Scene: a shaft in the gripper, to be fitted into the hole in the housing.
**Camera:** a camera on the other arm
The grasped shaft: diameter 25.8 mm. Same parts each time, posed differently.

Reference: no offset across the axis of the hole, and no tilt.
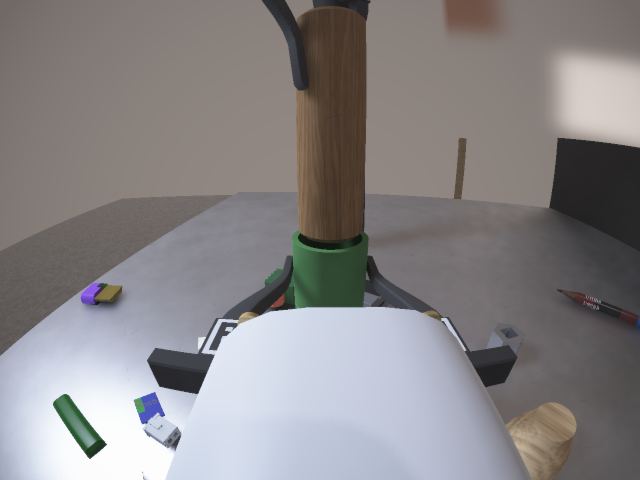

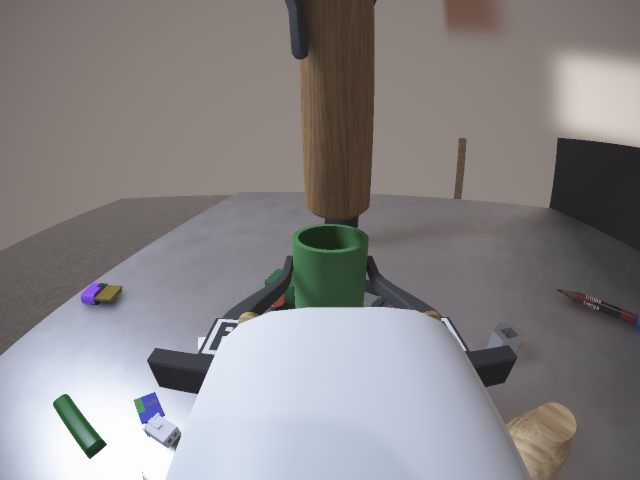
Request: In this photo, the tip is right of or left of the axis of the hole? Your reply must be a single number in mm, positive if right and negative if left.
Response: 3
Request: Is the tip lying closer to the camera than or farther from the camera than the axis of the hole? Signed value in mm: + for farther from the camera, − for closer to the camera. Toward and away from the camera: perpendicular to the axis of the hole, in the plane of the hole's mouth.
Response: 2
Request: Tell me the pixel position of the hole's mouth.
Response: [330, 236]

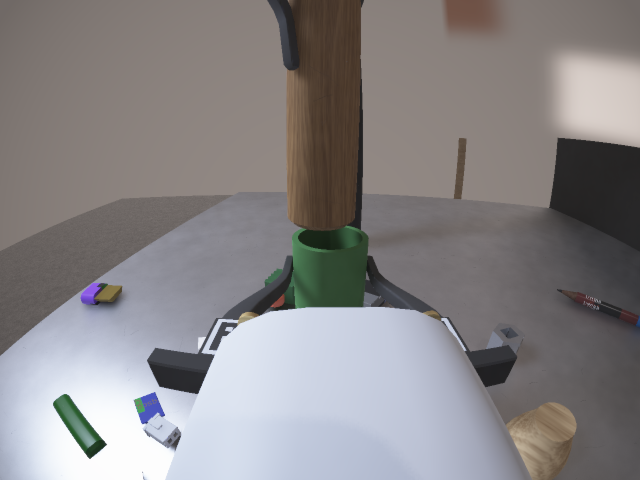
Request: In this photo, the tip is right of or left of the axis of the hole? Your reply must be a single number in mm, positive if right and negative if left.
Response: -4
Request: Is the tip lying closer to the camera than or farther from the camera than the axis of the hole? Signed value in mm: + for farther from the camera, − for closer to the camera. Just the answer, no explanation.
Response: -4
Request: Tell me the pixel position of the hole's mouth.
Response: [330, 236]

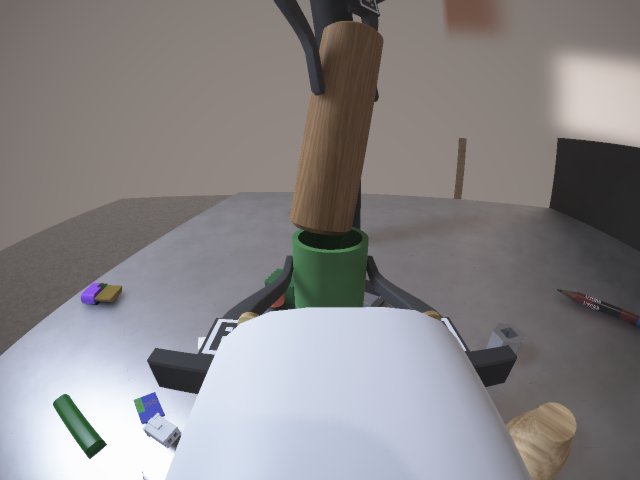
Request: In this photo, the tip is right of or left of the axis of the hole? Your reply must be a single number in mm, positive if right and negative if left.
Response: -4
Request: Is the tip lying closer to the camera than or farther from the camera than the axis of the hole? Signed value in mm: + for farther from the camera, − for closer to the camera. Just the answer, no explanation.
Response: 3
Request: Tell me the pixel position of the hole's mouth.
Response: [330, 236]

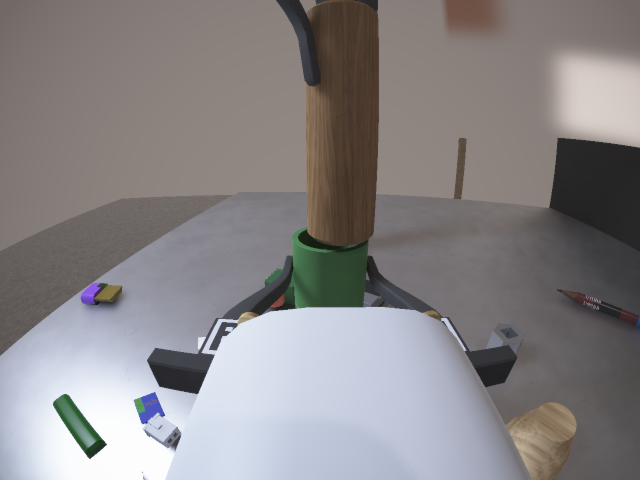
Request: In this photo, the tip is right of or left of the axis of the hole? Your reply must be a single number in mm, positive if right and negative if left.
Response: 4
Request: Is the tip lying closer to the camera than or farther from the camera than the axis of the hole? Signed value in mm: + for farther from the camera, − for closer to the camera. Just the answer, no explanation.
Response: -4
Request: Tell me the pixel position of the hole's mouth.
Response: [330, 236]

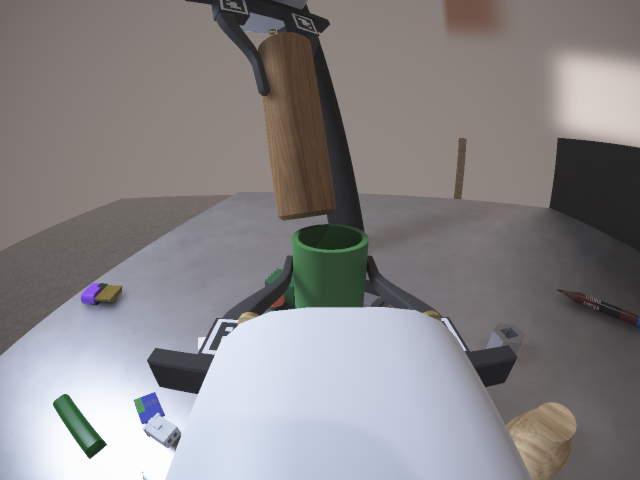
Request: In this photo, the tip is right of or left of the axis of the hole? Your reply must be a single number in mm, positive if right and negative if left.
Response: -10
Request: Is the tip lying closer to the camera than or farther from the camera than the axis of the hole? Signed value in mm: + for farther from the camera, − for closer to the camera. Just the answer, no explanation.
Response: 10
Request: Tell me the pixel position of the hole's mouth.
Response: [330, 236]

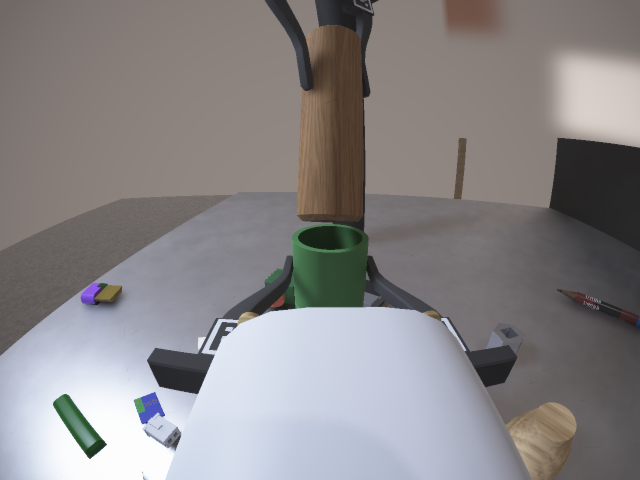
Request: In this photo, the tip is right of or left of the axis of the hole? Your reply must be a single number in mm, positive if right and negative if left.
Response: 0
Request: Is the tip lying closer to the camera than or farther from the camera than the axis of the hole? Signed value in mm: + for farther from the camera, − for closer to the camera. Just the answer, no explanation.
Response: -2
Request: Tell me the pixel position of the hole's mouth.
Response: [330, 236]
